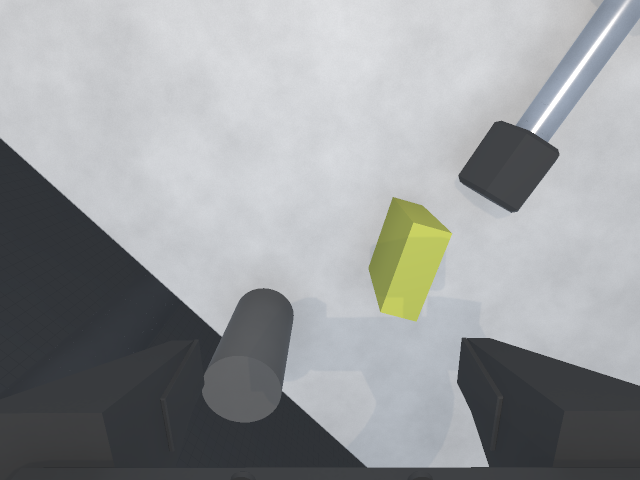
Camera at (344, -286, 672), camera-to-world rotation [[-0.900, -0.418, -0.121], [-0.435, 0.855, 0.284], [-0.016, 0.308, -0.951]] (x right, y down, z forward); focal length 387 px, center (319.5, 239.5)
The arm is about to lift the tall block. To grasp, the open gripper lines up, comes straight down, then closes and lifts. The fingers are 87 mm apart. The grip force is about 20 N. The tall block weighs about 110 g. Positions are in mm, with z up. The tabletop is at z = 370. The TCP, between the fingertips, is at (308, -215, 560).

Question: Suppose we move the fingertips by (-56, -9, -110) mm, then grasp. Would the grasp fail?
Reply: Yes.

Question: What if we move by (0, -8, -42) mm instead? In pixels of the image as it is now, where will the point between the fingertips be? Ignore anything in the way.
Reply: (335, 288)

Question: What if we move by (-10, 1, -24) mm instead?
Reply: (349, 335)

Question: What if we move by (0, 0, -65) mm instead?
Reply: (328, 281)

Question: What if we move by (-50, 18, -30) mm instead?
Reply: (413, 393)
